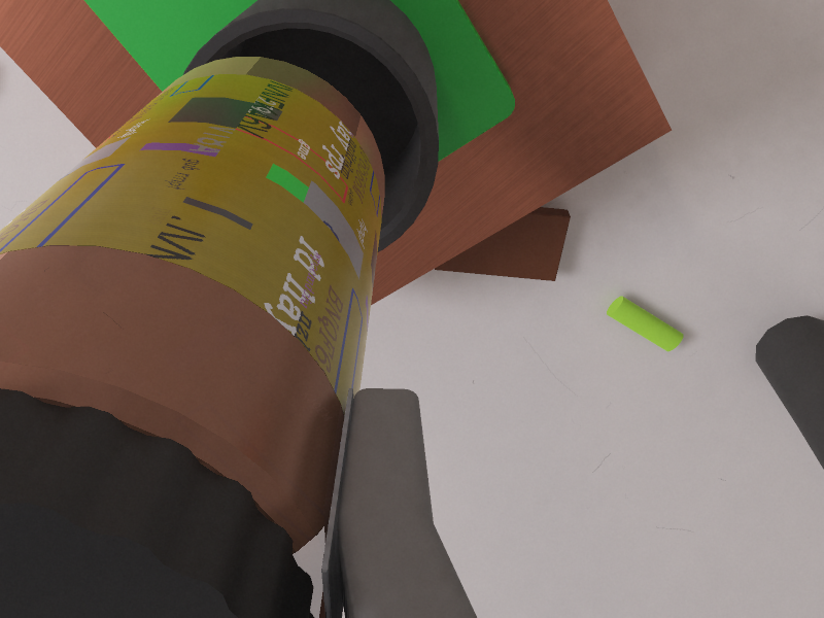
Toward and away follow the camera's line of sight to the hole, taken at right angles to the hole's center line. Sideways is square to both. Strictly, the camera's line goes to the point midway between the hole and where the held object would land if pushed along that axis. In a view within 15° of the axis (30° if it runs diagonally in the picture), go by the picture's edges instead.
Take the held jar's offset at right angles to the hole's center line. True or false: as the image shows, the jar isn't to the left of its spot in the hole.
False

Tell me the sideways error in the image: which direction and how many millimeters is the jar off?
Left, 7 mm
